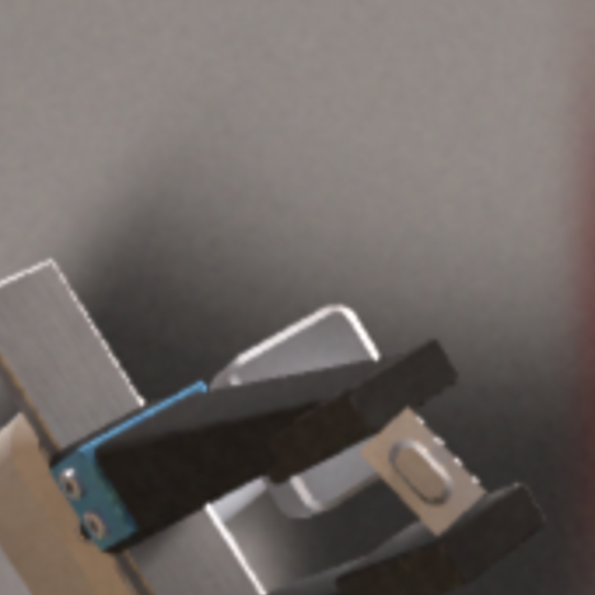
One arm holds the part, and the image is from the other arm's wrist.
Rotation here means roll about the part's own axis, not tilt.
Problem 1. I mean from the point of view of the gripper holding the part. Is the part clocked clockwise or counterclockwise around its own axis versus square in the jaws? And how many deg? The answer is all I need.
clockwise, 11.3 degrees
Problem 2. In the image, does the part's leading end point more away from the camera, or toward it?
toward
